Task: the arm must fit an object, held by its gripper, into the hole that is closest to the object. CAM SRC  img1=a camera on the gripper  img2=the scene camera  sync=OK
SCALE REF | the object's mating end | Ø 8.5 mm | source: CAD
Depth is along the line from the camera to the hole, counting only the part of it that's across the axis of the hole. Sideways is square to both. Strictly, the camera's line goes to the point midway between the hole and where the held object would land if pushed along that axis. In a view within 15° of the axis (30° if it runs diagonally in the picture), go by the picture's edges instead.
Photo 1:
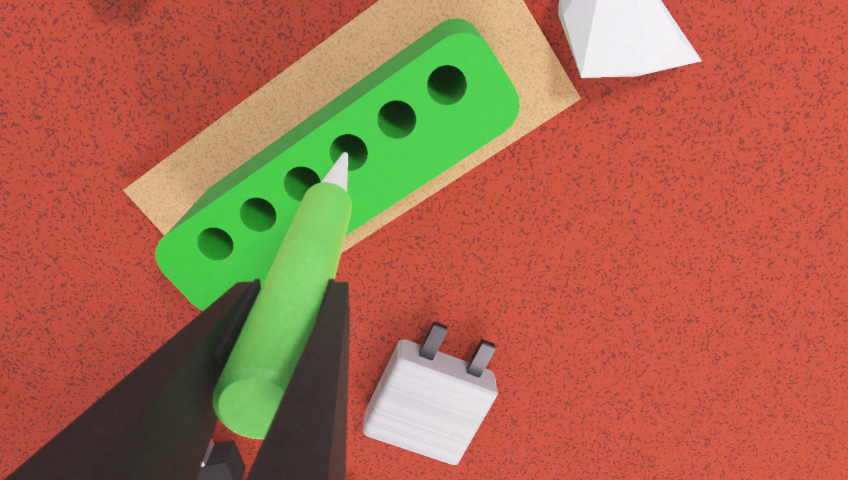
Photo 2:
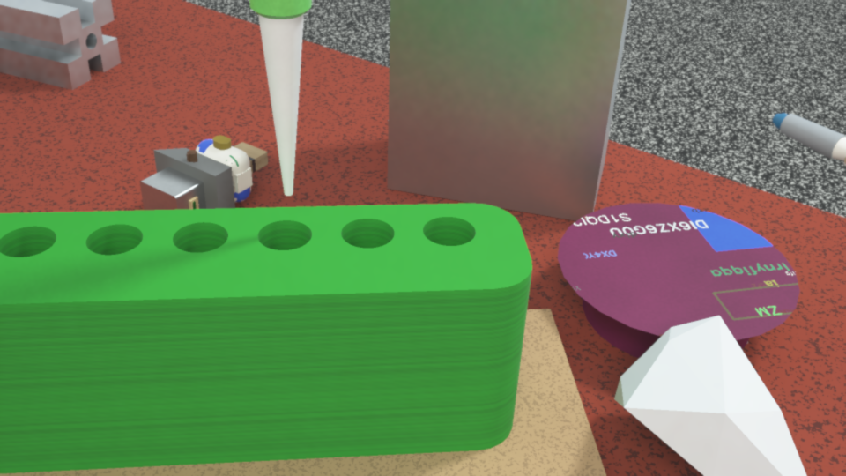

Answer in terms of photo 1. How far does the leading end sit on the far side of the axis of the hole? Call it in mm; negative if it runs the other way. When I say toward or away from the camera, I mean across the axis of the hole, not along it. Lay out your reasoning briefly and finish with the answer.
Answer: Photo 1: leading end at (345, 155), hole at (348, 152)
Photo 2: leading end at (288, 193), hole at (284, 235)
Let g be the gap along the axis, d the offset away from photo 1's camera, and s the offset to the right in photo 1
s ≈ -0.7 mm
In photo 1 it looks 1.0 mm out along the axis: 0.3 g + 0.96 d + 0.01 s = 1.0
In photo 2 it looks 8.6 mm out along the axis: 0.83 g - 0.28 d - 0.48 s = 8.6
Solving: g = 9.3 mm, d = -1.9 mm
=> -1.9
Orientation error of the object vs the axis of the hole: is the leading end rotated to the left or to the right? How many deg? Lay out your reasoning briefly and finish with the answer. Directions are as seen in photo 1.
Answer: Leading end at (345, 155)
50 mm back along its center line: (322, 220)
If it were straight, that would be at (319, 220)
The difference has a component of 2.4 px to the right
At about 4.69 px/mm, that's 2.4 / 4.69 = 0.5 mm
Its back end leans asin(0.5 / 50) = 1° that way, so its leading end points to the left
=> 1° left
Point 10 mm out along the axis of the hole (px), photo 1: (344, 162)
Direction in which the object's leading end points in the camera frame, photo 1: [-0.01, -0.40, 0.92]
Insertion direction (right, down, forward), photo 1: [0.00, -0.40, 0.92]
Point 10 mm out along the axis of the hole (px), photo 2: (282, 195)
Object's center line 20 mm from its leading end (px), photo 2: (285, 107)
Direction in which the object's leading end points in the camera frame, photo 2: [-0.05, 0.82, 0.56]
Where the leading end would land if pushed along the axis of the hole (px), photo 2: (290, 230)
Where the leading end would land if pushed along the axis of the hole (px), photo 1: (348, 146)
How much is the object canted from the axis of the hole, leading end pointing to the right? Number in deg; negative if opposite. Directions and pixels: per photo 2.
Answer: -1
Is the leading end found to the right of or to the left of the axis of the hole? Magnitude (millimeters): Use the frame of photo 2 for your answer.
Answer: 1.2 mm right
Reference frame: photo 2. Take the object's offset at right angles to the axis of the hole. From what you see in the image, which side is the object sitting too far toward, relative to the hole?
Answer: The right
